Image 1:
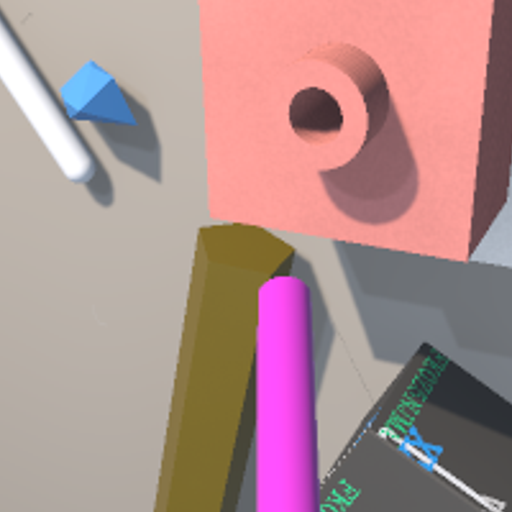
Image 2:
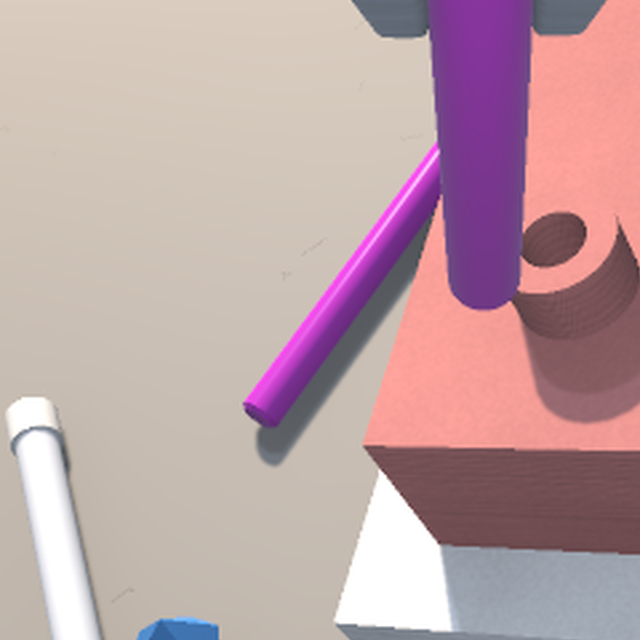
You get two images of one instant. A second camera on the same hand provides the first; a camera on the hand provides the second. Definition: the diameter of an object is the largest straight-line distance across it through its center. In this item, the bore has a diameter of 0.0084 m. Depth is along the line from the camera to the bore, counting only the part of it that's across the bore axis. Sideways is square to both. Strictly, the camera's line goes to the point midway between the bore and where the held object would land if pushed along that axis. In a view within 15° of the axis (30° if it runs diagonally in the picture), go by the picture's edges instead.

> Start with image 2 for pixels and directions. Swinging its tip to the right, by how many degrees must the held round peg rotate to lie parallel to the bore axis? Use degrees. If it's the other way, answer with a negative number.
10.6
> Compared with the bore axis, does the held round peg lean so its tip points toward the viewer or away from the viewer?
away
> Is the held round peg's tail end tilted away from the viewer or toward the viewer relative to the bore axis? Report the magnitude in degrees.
25.7 deg toward
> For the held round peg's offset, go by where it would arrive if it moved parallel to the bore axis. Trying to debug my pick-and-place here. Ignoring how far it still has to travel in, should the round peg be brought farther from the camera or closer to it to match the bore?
Farther
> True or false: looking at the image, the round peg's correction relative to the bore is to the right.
True
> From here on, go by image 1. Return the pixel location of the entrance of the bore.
(315, 116)
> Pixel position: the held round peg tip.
(284, 292)
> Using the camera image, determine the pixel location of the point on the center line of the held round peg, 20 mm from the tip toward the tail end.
(286, 396)
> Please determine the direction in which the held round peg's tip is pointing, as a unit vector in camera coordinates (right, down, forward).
[0.00, -0.77, 0.64]
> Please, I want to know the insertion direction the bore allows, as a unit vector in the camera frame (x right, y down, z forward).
[0.41, -0.54, 0.73]
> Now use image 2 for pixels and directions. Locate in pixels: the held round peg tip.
(484, 279)
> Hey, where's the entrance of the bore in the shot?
(553, 239)
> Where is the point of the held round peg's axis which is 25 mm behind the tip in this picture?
(482, 183)
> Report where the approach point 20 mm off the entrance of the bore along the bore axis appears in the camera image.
(495, 126)
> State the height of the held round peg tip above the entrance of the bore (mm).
17.8
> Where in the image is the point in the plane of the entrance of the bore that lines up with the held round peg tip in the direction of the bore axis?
(539, 374)
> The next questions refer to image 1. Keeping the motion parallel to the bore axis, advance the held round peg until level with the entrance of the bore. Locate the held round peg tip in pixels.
(330, 242)
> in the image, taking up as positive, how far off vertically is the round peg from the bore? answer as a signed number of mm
-14.8 mm
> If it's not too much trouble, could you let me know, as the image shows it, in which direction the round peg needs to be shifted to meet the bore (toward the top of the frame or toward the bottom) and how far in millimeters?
Toward the top of the frame, 14.8 mm
